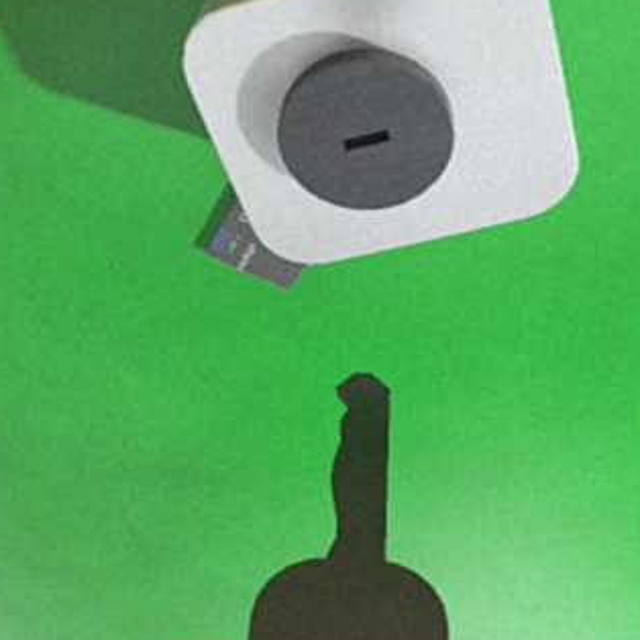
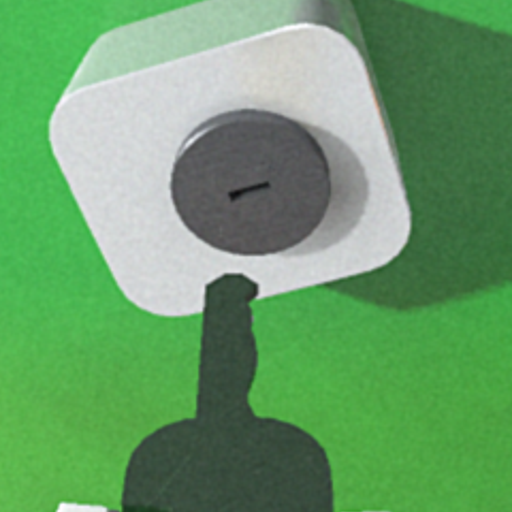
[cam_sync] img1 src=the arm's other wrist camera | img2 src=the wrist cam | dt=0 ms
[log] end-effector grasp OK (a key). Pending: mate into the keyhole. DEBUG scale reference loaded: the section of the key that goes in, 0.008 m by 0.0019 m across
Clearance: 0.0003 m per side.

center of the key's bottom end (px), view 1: [363, 376]
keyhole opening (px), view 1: [366, 140]
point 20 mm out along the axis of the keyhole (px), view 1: [364, 207]
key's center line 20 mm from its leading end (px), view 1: [356, 491]
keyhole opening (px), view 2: [249, 191]
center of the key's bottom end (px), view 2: [233, 278]
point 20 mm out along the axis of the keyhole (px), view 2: [244, 248]
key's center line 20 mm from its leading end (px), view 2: [231, 366]
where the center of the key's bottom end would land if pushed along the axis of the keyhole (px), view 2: [248, 138]
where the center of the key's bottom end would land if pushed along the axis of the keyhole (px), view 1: [365, 194]
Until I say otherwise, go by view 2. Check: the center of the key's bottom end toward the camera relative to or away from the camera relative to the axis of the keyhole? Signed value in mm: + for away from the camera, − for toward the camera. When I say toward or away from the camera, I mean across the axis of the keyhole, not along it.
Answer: -12
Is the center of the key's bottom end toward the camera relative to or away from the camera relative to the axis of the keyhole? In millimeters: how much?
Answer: toward, 12 mm
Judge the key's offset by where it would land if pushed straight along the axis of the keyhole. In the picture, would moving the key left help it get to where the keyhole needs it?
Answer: No
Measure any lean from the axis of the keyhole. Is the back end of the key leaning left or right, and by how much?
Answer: Right, 2°
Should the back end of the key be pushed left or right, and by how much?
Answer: Left, 2°
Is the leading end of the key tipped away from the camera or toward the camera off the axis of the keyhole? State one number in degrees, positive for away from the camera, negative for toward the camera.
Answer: 1
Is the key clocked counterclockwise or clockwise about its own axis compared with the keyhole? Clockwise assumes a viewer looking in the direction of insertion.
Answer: clockwise
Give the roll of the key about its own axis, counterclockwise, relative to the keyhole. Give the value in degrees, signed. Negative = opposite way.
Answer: -17
